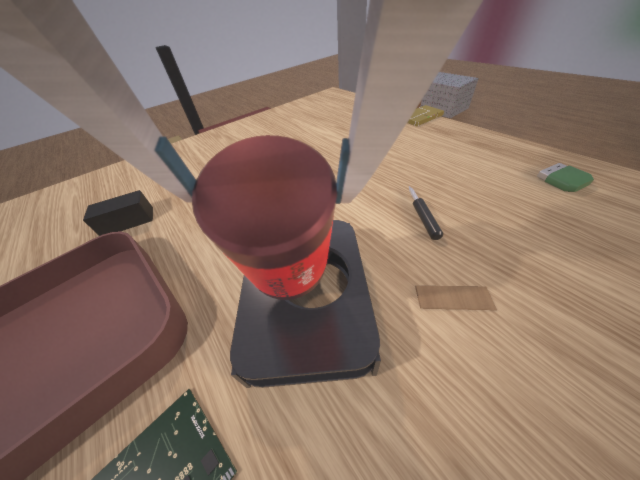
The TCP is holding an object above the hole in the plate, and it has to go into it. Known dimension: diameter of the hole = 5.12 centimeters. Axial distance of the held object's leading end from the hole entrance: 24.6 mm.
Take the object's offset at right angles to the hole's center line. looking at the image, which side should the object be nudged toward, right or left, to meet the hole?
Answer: right

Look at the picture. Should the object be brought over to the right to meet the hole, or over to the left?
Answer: right

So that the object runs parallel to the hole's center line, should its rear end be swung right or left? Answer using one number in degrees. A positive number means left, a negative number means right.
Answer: +1

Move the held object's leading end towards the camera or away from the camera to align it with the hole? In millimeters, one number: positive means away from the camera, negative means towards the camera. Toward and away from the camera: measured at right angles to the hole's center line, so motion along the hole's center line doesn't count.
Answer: +2.4

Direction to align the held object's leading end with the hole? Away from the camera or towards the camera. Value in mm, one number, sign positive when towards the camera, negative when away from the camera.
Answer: -2.4

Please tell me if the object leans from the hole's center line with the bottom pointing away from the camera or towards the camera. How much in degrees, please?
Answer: away, 20°

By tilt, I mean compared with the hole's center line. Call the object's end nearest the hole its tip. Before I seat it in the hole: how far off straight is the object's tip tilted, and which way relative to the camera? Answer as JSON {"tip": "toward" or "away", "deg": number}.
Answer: {"tip": "away", "deg": 20}
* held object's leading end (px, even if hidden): (287, 260)
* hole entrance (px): (313, 273)
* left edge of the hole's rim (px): (278, 282)
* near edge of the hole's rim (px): (321, 305)
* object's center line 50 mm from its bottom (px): (277, 226)
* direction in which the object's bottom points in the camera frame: [-0.01, 0.43, 0.90]
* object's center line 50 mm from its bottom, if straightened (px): (269, 199)
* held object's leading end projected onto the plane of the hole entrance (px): (293, 281)
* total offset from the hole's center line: 15.2 mm
